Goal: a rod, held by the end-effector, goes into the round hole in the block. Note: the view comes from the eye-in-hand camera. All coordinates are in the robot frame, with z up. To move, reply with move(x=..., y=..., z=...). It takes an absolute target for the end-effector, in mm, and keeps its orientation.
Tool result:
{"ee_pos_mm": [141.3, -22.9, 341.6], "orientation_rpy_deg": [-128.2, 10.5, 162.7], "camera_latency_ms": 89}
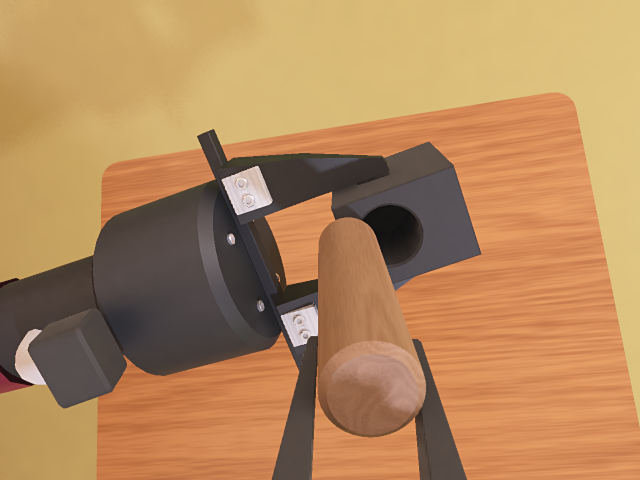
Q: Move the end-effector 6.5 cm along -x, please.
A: move(x=76.3, y=-22.9, z=341.6)
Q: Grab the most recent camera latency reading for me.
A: 89 ms
